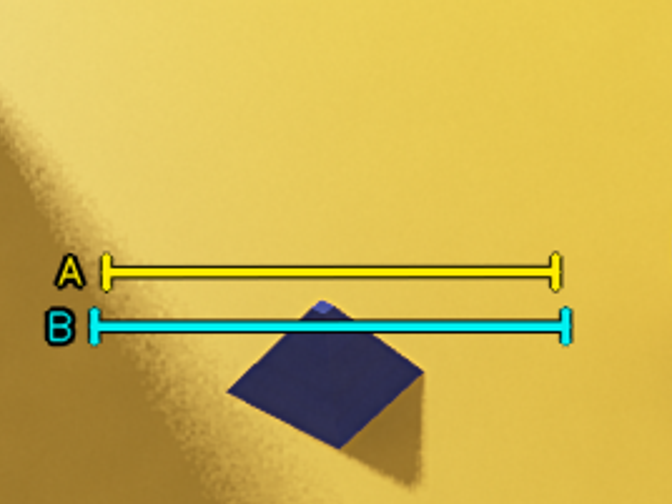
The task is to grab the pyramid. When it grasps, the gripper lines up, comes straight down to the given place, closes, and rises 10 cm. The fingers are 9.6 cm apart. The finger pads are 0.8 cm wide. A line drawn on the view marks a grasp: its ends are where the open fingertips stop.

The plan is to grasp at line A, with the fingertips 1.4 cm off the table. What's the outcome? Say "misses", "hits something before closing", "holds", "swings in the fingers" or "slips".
misses
